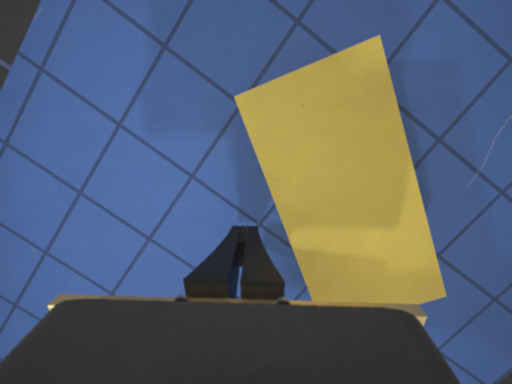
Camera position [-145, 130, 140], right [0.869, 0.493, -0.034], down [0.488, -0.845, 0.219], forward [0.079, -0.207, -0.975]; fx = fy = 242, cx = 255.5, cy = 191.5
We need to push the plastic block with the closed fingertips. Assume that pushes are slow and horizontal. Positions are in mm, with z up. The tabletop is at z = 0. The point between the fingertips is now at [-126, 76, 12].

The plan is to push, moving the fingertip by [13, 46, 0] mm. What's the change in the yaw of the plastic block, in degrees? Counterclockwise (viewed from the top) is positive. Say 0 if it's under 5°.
-19

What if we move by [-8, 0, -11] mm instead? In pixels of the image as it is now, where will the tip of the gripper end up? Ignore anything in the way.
[235, 224]
